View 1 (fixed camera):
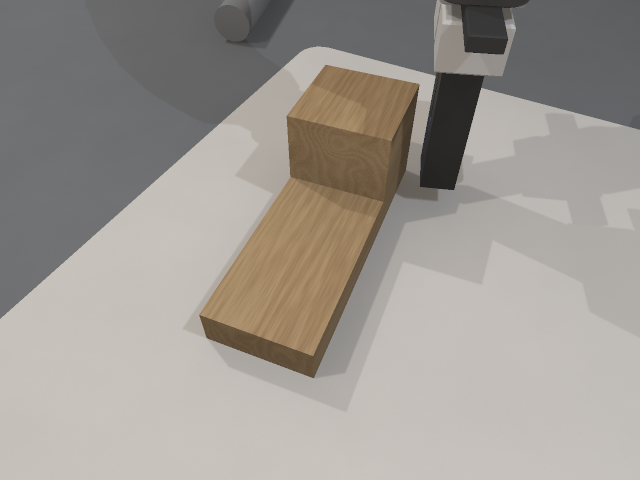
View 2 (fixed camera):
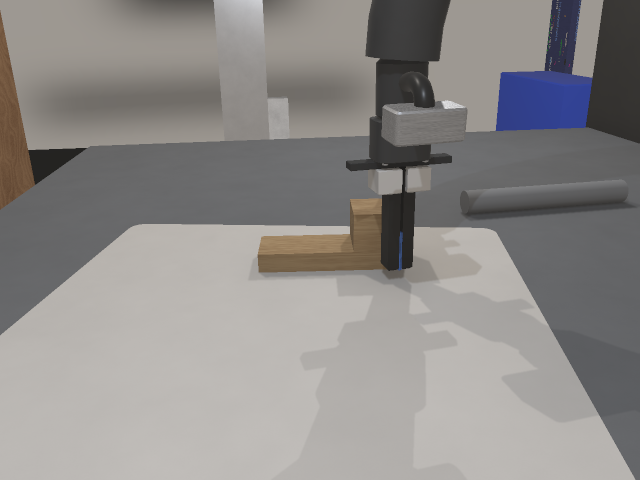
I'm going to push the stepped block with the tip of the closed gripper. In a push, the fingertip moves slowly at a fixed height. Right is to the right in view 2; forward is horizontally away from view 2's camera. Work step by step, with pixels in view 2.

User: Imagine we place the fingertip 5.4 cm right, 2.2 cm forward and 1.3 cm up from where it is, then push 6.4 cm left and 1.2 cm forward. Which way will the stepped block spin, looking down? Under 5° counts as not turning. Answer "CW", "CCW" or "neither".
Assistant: Center of mass: [349, 240]
Path: [453, 242] to [380, 239]
Looking along the push, its line passes 0.1 cm left of the center of mass.
That leaves almost no lever to turn it.
Answer: neither
